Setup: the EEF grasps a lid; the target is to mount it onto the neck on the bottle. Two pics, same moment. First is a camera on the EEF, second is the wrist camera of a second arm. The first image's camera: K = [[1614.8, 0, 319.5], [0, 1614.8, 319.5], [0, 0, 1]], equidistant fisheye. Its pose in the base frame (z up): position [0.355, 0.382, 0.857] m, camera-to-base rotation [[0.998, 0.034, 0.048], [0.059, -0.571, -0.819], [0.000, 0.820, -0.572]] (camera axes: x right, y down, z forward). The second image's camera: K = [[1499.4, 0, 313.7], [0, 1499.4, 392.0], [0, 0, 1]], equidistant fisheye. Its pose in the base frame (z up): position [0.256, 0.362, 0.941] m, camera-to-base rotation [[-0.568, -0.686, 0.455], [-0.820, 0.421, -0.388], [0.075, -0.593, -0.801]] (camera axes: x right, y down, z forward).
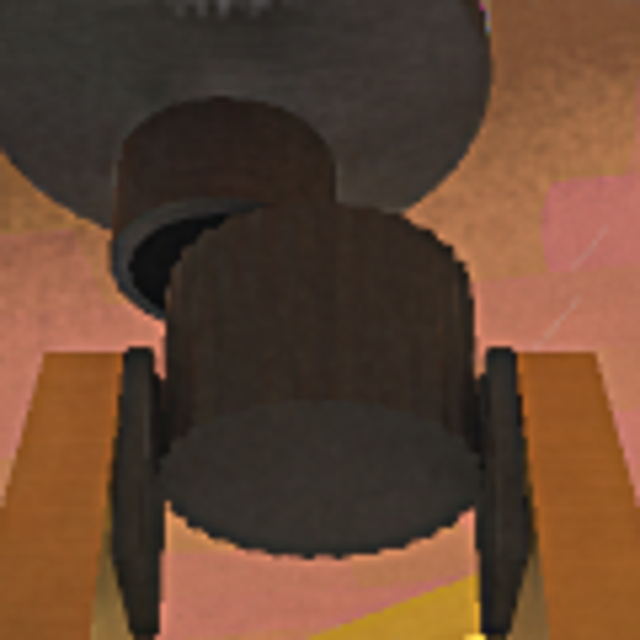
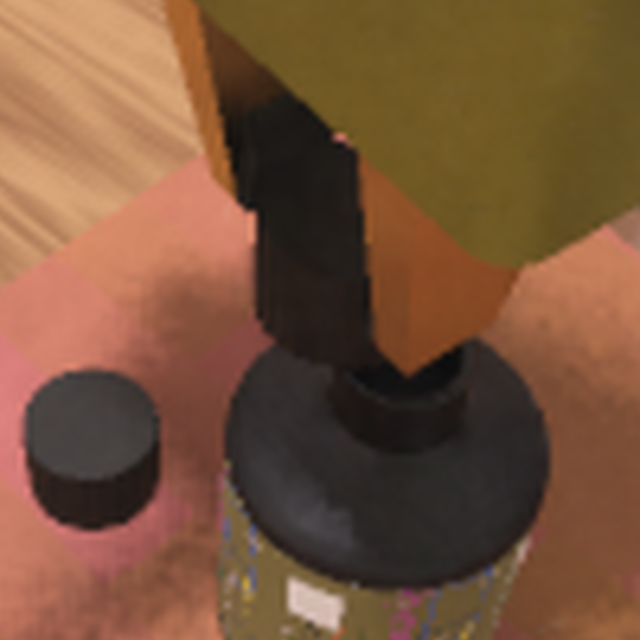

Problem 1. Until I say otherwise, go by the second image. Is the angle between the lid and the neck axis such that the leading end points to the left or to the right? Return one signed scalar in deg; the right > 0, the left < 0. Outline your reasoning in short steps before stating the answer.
Leading end at (342, 297)
10 mm back along its center line: (348, 251)
If it were straight, that would be at (348, 251)
The difference has a component of 0.0 px to the right
At about 7.17 px/mm, that's 0.0 / 7.17 = 0.0 mm
Its rear end leans asin(0.0 / 10) = 0° that way
Answer: 0
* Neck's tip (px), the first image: (222, 272)
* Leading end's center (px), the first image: (320, 297)
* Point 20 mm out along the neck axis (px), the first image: (214, 462)
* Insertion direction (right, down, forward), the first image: [0.00, -0.82, 0.57]
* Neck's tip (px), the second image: (407, 349)
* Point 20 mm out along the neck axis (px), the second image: (425, 259)
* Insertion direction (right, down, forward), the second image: [-0.07, 0.59, 0.80]
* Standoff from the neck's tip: 7.1 mm
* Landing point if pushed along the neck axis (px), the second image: (337, 328)
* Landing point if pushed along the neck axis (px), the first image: (320, 232)
